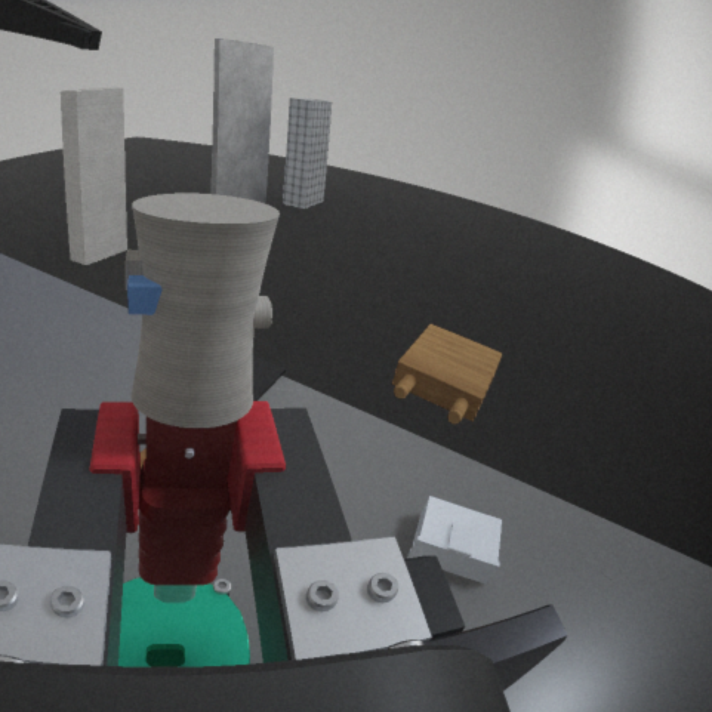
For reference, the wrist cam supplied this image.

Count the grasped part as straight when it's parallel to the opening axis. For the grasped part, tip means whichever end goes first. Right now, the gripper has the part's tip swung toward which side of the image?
Left

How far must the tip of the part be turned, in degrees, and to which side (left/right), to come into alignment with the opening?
2 degrees, right

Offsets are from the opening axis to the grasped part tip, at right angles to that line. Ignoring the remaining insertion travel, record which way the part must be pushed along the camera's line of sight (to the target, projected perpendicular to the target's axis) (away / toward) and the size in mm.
Toward, 8.9 mm

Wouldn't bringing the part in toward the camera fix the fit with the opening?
Yes

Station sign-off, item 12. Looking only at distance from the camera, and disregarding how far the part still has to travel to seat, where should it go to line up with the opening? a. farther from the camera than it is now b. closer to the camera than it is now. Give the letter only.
b

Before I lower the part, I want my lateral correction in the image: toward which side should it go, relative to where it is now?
The left.

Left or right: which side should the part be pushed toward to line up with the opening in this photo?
left

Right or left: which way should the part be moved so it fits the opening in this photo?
left
